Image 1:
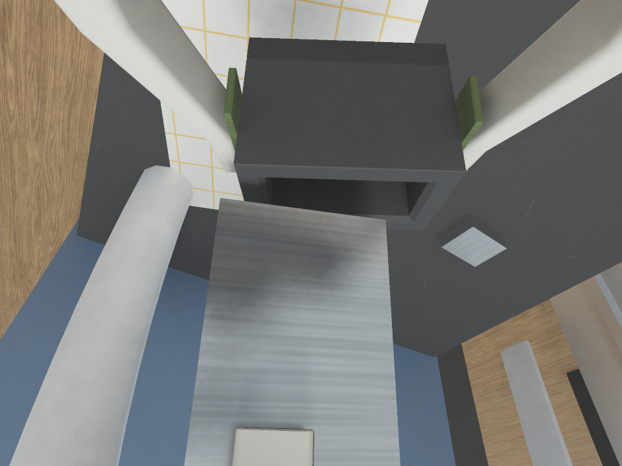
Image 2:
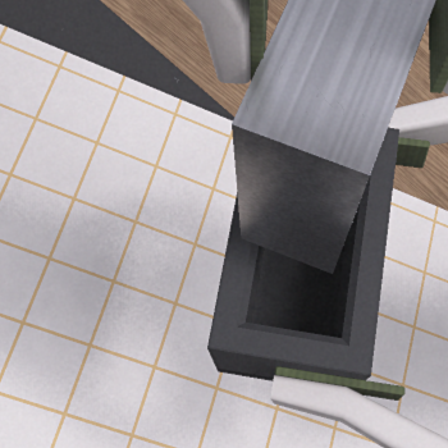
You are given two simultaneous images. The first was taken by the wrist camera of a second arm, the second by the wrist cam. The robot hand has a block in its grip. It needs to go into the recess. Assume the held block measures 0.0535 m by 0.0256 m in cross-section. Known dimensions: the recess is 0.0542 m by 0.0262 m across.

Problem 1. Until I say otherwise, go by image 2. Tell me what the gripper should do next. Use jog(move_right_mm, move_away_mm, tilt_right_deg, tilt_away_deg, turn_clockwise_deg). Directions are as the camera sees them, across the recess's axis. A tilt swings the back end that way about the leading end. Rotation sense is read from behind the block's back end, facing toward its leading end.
jog(-0.1, -15.7, 0, 0, -12)

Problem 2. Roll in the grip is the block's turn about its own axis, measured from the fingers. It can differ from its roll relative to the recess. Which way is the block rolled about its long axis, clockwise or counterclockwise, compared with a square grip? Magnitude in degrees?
19° clockwise
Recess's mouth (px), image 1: (343, 202)
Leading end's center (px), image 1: (298, 225)
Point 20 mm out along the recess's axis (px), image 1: (343, 254)
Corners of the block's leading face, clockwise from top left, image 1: (220, 197), (385, 219), (358, 247), (218, 231)
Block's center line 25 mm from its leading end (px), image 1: (295, 296)
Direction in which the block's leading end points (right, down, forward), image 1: [0.02, -0.92, 0.40]
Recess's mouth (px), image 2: (308, 232)
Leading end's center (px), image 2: (322, 167)
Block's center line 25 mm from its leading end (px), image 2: (330, 129)
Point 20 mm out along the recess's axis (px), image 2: (313, 209)
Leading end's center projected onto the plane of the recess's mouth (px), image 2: (319, 180)
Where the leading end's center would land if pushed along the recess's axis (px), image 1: (299, 199)

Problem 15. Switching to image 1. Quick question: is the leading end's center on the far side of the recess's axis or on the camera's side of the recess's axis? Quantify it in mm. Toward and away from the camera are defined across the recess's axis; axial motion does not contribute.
1.5 mm to the camera's side

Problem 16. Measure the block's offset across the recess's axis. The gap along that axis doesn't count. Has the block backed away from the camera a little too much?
No
